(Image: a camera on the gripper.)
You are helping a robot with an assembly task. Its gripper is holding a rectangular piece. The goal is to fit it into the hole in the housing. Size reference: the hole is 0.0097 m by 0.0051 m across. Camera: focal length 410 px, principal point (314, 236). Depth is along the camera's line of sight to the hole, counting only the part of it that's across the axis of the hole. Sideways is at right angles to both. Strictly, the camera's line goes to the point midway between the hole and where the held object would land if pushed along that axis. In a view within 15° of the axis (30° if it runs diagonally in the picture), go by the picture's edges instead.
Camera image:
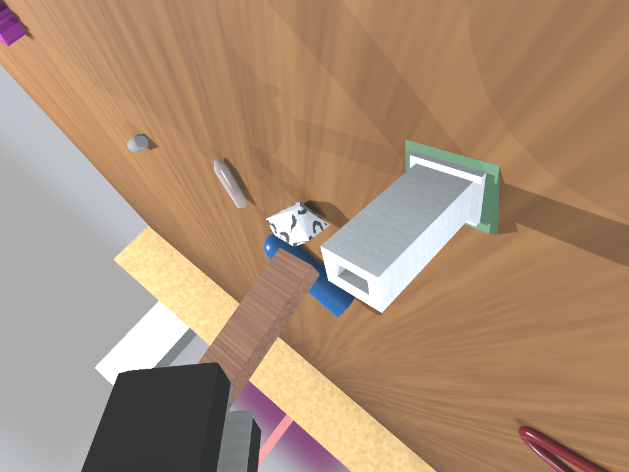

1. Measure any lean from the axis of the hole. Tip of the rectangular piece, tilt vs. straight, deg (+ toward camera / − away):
16°
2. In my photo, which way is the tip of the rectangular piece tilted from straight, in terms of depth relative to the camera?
Toward the camera
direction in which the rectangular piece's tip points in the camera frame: [0.56, -0.81, 0.19]
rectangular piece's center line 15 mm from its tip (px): (253, 327)
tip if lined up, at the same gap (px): (316, 312)
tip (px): (300, 260)
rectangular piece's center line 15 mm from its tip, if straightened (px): (239, 312)
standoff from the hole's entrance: 12 mm
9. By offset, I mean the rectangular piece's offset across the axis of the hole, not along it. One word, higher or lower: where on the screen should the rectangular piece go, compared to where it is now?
lower
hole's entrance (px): (350, 279)
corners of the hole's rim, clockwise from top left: (333, 262), (366, 281), (368, 296), (336, 277)
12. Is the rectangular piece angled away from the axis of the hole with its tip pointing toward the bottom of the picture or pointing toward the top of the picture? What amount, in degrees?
13° up
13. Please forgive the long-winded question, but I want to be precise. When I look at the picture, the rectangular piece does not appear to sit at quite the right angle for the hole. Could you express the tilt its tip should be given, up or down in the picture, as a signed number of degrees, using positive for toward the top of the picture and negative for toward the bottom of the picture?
-13°
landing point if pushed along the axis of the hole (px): (340, 225)
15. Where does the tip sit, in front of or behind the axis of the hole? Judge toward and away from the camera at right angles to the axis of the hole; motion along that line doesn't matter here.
in front
